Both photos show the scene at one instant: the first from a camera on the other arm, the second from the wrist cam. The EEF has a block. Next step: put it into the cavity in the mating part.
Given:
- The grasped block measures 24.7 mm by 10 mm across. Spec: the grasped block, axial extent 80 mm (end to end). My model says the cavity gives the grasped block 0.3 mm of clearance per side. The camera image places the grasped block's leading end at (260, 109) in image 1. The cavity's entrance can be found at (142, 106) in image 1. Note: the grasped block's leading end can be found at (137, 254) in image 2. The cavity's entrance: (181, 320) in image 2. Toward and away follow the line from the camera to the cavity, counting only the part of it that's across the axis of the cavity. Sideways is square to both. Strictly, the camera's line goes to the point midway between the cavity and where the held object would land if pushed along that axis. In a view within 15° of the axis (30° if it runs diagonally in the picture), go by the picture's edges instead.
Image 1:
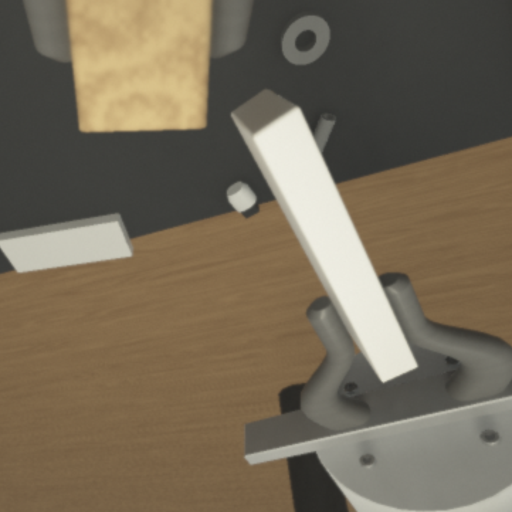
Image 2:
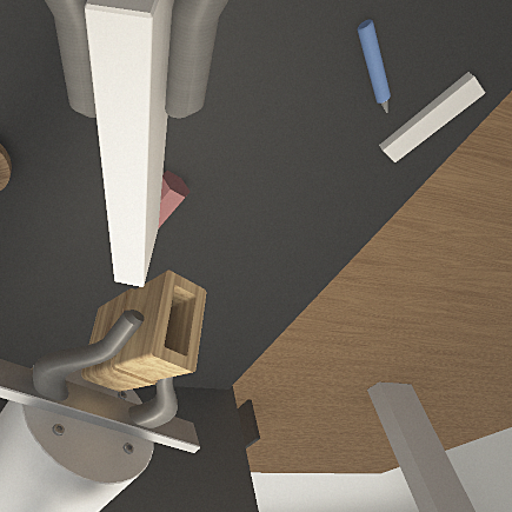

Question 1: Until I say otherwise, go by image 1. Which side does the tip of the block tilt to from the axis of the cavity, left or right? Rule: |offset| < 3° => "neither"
Left

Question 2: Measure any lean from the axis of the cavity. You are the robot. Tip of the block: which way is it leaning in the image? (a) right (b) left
b

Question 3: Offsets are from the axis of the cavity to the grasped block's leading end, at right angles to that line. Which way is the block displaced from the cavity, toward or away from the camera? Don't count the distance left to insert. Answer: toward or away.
away

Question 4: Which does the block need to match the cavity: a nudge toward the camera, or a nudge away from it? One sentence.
It needs a nudge toward the camera.

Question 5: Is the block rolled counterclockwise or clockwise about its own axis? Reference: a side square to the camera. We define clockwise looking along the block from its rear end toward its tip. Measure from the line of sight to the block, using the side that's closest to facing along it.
Clockwise

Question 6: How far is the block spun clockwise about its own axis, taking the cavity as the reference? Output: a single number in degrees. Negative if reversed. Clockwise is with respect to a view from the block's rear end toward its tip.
2

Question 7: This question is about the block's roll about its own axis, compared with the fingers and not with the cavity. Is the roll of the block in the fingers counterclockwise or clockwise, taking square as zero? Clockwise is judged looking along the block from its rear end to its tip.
Clockwise
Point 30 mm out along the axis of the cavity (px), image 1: (146, 249)
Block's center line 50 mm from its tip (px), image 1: (343, 275)
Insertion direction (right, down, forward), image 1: [-0.02, -0.82, -0.57]
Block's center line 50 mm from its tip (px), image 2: (137, 130)
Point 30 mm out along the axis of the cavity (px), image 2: (242, 295)
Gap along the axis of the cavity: 4.1 mm
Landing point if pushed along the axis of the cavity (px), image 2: (130, 258)
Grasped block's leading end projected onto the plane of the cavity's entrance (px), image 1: (262, 89)

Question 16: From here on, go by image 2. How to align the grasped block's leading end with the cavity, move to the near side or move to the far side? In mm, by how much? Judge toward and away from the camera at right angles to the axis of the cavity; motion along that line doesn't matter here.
Far side, 7.0 mm

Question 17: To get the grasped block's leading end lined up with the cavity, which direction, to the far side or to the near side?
Far side

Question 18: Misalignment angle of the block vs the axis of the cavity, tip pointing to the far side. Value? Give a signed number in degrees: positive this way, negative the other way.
24
